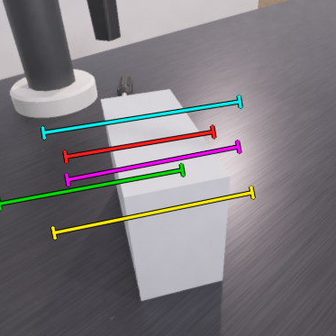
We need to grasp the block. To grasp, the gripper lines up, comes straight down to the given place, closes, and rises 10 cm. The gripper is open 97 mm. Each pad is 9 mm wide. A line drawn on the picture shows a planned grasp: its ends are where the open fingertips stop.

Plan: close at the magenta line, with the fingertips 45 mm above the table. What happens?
It's held firmly, and lifts cleanly.
